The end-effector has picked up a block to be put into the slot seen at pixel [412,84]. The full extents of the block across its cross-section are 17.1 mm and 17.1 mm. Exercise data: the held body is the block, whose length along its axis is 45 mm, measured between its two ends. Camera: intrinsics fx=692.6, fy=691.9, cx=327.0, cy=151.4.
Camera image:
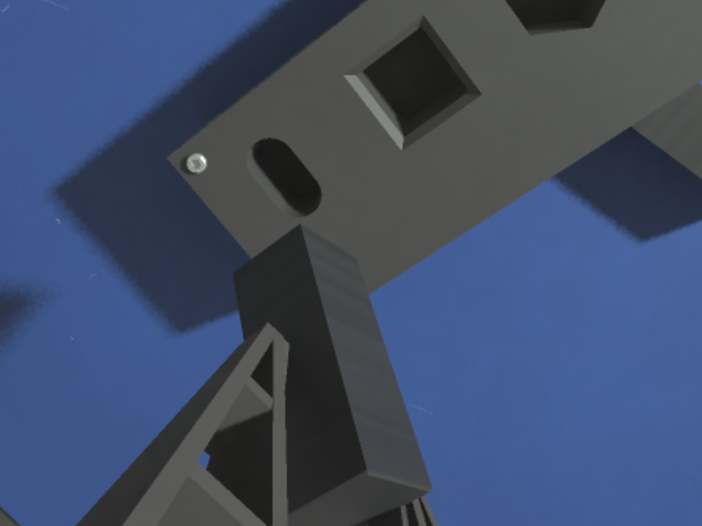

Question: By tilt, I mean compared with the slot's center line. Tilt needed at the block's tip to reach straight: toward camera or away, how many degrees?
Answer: Away, 24°
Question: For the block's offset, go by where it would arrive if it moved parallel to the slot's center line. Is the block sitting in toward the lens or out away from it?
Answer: out
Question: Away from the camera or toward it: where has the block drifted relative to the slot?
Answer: Away from it
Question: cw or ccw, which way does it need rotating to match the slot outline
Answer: cw
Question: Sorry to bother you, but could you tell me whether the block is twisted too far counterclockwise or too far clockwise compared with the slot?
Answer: Counterclockwise
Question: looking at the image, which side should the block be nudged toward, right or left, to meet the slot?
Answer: right
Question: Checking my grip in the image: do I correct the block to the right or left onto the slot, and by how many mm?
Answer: Right, 15.2 mm
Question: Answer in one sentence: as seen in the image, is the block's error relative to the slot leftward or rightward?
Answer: Its error is leftward.
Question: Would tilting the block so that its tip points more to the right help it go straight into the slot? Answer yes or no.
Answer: yes
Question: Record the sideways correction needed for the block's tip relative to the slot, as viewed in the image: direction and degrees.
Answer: Right, 24°
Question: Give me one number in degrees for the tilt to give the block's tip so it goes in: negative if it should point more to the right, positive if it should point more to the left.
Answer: -24°
